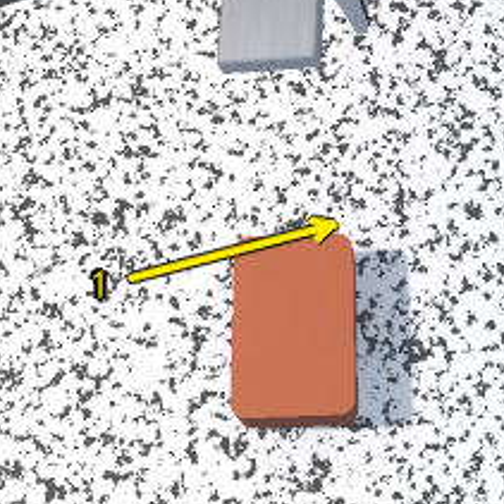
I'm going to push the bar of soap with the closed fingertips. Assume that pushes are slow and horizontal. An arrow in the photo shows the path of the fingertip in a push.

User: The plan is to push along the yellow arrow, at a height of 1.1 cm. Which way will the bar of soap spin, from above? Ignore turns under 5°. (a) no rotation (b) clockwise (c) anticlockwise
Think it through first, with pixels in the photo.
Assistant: The push goes from (131, 277) to (332, 224).
In the photo, it goes mostly right.
The center of mass is at (295, 330).
The push's line passes above the center of mass.
Pushing right, above the center of mass, turns it clockwise.
Answer: b
